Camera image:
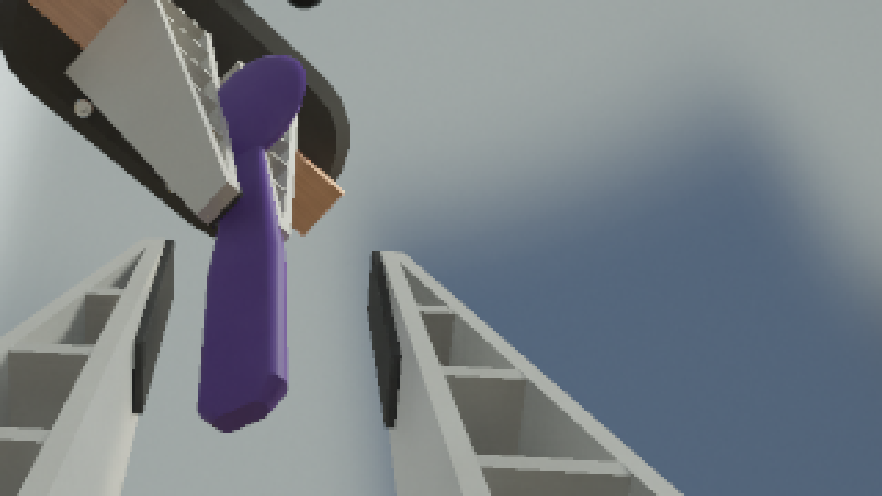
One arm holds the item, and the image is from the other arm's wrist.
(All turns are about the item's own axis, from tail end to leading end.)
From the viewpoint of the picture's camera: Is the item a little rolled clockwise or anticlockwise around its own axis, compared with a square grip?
Clockwise

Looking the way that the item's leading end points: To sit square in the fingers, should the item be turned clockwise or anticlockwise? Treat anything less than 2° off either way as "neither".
Clockwise

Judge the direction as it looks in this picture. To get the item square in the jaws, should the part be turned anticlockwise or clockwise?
Anticlockwise

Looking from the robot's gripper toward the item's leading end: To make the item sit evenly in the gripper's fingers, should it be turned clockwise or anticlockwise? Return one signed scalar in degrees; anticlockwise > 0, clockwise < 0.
-15
